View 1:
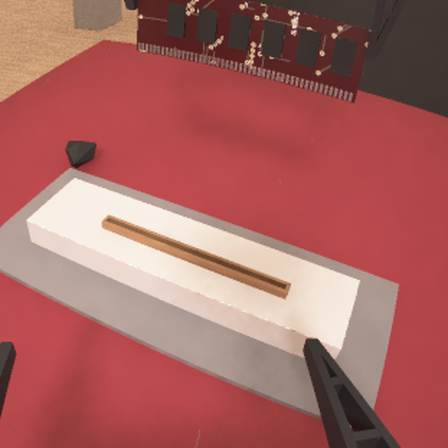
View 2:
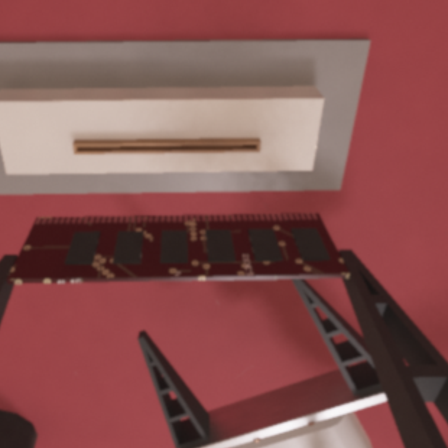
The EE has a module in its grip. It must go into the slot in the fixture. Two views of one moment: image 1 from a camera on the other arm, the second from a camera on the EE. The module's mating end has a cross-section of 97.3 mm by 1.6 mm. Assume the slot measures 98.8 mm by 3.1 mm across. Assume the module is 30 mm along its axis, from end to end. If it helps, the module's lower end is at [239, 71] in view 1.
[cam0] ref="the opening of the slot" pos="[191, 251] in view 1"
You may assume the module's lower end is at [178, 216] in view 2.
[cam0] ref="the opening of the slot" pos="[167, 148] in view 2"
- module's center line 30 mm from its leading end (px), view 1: [247, 1]
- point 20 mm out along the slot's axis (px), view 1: [194, 220]
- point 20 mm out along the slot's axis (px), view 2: [166, 168]
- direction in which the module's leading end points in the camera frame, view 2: [-0.02, -0.42, 0.91]
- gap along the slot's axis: 86.9 mm
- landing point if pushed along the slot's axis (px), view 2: [177, 109]
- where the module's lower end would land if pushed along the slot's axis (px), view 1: [220, 227]
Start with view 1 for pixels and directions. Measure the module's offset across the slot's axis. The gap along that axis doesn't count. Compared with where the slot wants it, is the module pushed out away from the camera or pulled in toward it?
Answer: Pushed out
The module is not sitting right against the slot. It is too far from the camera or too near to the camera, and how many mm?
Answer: Too far from the camera, by 19.9 mm.
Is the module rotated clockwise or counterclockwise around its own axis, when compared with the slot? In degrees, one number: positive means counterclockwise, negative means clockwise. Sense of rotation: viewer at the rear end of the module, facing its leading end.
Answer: 0.0
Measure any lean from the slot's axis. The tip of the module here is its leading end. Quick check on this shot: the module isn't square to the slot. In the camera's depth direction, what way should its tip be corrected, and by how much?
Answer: Away from the camera, 3.3°
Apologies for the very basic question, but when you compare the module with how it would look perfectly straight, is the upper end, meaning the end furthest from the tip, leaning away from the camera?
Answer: Yes
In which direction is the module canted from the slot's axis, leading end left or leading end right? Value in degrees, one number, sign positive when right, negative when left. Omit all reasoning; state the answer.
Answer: -1.2
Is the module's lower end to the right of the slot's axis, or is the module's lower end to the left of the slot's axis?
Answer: right
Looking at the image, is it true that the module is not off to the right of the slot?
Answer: No
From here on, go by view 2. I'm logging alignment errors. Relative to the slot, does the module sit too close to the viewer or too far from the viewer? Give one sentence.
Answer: It sits too close to the viewer.
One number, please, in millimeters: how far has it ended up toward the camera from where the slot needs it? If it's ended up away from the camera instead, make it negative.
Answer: +23.3 mm
